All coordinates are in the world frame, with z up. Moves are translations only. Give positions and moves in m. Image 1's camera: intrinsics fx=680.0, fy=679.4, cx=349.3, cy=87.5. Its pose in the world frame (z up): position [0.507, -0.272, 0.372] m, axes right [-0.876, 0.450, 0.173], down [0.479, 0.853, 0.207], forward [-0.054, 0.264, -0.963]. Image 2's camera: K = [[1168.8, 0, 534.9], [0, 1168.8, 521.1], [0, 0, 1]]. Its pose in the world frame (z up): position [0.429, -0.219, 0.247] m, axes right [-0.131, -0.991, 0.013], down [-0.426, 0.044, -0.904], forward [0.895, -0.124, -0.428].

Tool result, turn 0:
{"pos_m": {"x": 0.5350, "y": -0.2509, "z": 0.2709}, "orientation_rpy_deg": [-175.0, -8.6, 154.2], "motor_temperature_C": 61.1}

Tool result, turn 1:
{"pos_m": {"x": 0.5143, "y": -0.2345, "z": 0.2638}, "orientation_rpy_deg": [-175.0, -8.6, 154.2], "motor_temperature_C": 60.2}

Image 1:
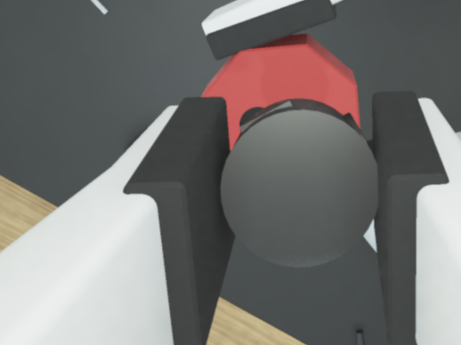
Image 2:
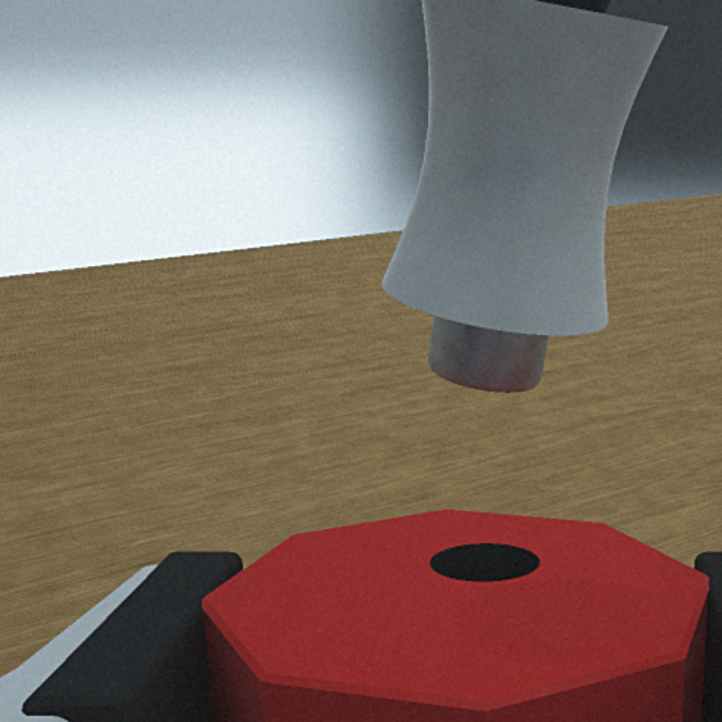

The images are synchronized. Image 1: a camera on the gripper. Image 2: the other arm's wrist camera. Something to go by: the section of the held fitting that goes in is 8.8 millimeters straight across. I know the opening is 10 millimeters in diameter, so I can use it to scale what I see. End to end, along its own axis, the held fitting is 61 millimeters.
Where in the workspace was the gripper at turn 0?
{"x": 0.5350, "y": -0.2509, "z": 0.2709}
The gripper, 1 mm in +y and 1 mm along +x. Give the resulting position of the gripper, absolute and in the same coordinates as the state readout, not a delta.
{"x": 0.5153, "y": -0.2335, "z": 0.2638}
